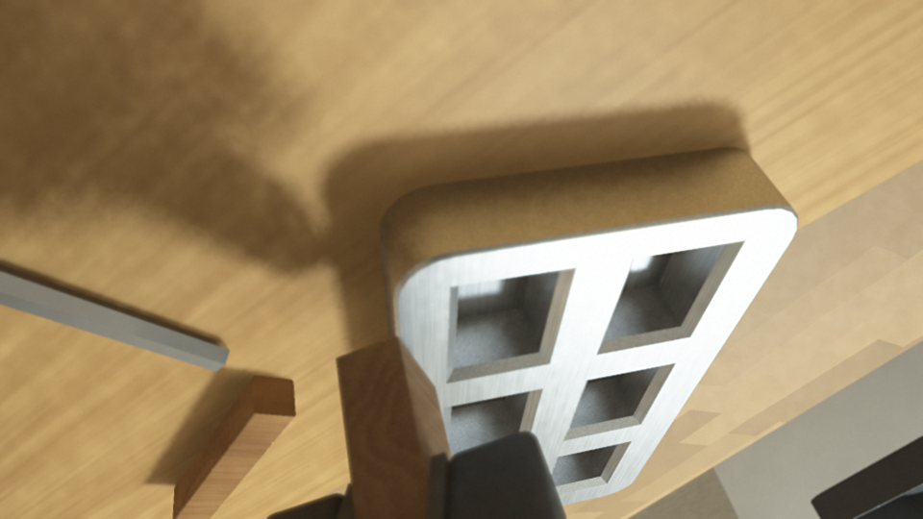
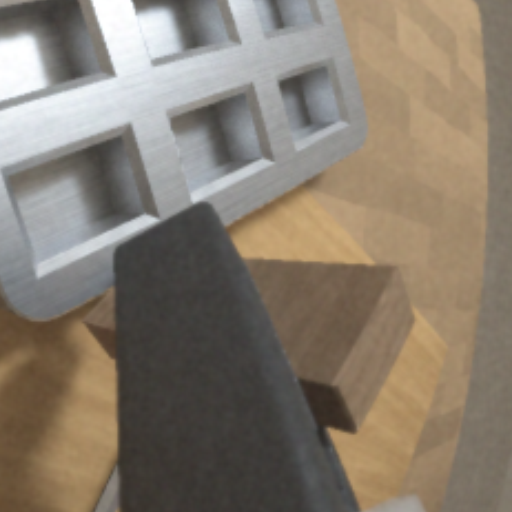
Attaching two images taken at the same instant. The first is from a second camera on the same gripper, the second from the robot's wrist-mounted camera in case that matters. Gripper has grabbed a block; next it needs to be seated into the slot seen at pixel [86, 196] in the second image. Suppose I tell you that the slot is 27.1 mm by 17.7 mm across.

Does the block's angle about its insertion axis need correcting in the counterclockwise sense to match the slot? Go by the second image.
No.

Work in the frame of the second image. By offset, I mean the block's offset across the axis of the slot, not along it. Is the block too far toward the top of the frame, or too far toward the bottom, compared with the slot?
Too far toward the bottom

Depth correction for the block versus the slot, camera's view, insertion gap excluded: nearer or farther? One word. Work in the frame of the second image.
nearer
